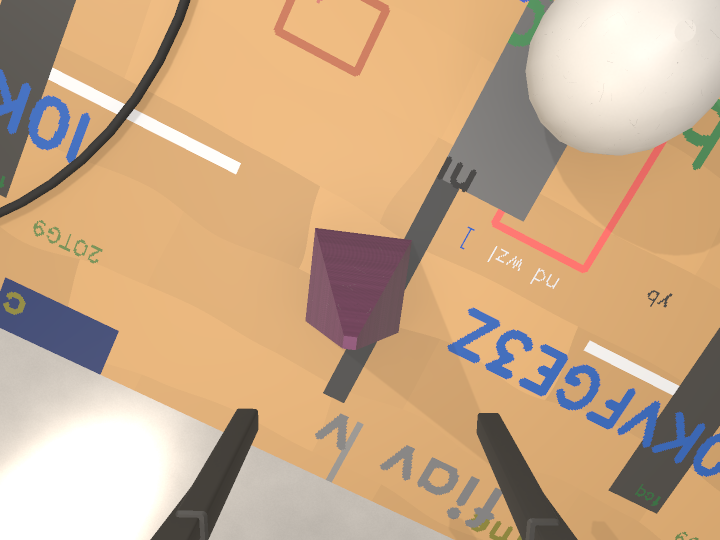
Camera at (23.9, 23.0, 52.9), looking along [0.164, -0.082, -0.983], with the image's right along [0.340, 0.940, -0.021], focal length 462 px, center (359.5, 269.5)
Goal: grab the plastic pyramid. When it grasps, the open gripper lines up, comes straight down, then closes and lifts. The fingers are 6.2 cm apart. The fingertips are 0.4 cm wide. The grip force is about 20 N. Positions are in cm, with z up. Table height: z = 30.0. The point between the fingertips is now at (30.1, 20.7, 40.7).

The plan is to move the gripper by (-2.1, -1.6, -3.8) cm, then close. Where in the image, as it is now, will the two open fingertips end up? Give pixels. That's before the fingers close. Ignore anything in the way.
(221, 328) and (392, 330)

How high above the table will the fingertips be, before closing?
6.9 cm

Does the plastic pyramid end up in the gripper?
Yes

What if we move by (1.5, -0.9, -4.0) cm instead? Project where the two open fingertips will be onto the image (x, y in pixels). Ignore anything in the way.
(275, 409) and (440, 412)

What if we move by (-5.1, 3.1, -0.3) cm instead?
(294, 213) and (527, 215)
